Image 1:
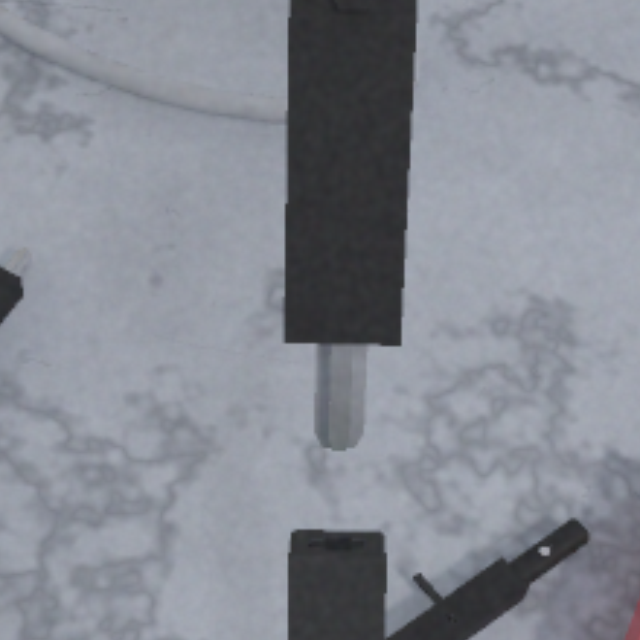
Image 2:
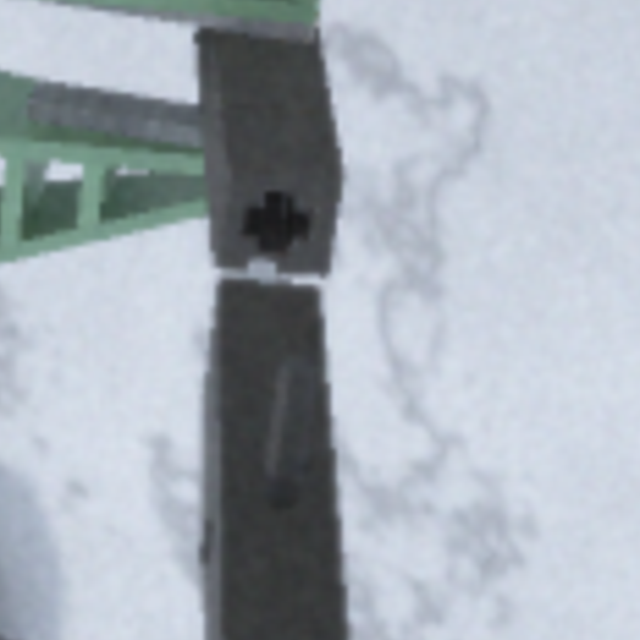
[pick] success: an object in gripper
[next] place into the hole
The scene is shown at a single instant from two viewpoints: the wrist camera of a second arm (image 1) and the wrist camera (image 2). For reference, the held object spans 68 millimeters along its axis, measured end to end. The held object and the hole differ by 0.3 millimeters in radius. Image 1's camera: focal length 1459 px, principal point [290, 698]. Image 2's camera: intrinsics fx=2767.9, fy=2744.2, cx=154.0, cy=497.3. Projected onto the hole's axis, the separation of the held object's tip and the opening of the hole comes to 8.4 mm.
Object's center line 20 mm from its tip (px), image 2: [265, 440]
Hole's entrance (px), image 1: [337, 542]
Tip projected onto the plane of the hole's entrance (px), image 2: [252, 220]
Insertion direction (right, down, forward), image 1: [0.00, 0.92, 0.40]
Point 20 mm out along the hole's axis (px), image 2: [297, 369]
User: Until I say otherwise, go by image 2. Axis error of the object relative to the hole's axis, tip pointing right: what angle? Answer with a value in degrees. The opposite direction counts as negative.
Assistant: 2
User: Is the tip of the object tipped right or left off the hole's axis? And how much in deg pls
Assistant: Right, 2 degrees
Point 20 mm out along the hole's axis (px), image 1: [341, 290]
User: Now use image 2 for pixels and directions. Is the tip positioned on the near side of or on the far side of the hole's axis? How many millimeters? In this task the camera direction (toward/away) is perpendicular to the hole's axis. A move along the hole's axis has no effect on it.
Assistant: Near side, 0.5 mm
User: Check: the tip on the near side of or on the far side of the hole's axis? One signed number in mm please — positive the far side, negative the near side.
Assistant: -0.5
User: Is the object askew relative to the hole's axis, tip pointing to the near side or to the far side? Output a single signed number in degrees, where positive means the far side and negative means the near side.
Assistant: 0
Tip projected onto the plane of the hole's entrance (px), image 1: [336, 549]
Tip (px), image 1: [338, 445]
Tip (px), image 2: [258, 278]
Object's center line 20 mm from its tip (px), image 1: [347, 174]
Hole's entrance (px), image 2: [278, 223]
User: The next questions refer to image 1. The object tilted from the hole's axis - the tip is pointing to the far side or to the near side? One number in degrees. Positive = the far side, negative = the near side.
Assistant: 2
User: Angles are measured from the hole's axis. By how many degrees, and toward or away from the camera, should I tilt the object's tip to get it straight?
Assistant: 2 degrees, toward the camera.
